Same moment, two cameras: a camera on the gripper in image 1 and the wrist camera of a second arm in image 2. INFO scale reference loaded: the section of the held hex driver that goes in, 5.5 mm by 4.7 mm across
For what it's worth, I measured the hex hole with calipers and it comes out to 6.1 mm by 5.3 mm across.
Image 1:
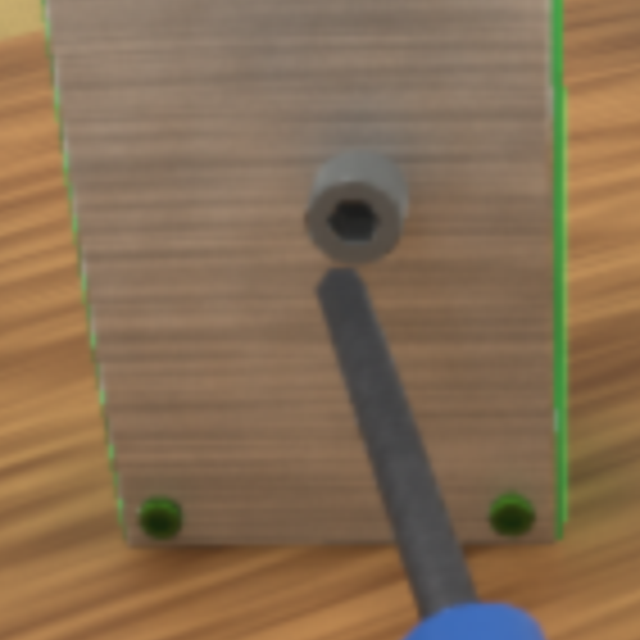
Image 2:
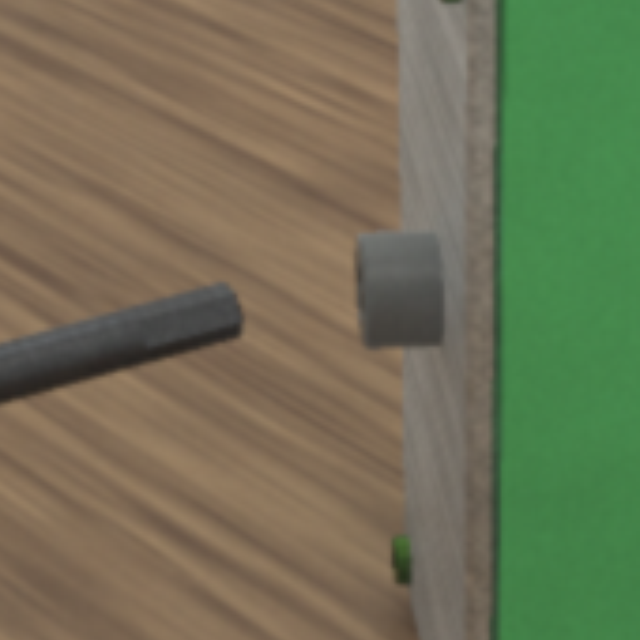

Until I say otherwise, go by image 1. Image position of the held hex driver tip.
[339, 284]
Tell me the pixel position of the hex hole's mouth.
[353, 223]
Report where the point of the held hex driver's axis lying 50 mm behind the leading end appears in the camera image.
[448, 606]
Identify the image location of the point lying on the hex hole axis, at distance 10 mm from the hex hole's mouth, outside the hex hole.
[344, 264]
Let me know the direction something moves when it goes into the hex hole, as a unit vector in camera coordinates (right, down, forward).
[0.00, -0.65, 0.76]
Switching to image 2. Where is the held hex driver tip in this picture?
[235, 308]
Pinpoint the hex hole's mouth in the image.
[359, 291]
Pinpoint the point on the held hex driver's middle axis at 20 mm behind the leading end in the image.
[36, 363]
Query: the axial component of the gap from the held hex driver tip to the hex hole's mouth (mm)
12.0 mm
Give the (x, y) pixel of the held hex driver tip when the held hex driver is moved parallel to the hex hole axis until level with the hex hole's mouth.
[359, 304]
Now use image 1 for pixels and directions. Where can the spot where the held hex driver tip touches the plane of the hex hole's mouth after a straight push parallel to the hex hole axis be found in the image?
[351, 234]
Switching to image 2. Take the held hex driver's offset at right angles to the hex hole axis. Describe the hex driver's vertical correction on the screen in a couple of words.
Move it up
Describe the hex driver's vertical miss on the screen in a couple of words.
Too far down
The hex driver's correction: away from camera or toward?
Toward the camera.
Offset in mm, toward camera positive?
-0.9 mm
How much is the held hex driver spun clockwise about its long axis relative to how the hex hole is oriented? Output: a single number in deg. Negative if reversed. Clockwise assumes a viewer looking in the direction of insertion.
6
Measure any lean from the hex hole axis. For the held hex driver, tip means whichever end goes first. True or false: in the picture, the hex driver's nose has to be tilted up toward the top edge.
False
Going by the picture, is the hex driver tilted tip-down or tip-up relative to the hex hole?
tip-up
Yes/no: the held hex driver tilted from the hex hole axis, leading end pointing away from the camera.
yes
